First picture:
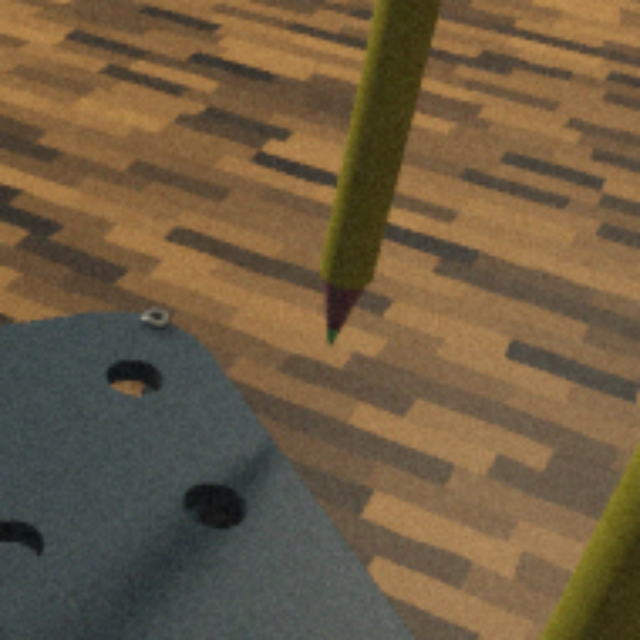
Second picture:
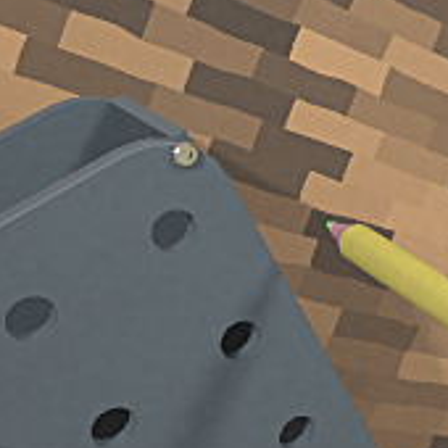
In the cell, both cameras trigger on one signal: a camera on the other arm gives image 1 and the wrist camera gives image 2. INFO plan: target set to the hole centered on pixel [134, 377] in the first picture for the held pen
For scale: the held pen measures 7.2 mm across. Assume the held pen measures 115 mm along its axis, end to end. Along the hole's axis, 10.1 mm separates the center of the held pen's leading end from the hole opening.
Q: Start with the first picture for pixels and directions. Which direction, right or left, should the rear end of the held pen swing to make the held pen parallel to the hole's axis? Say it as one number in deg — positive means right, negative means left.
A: 2

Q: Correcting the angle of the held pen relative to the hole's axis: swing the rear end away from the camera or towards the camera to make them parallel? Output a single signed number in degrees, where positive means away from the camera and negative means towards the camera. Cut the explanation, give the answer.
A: 1

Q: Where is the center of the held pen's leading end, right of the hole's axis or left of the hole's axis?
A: right

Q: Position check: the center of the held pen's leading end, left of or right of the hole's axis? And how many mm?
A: 26 mm right
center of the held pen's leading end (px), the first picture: (330, 343)
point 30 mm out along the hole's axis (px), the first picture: (161, 201)
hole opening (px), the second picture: (174, 231)
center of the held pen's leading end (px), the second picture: (328, 223)
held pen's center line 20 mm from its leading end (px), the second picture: (377, 256)
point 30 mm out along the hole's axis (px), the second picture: (243, 282)
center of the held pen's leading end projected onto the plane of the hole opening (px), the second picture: (304, 209)
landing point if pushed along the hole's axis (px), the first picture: (315, 398)

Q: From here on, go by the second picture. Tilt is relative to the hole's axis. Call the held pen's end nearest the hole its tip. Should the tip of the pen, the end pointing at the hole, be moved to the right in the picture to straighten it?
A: No

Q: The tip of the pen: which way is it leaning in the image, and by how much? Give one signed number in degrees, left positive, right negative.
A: -2°
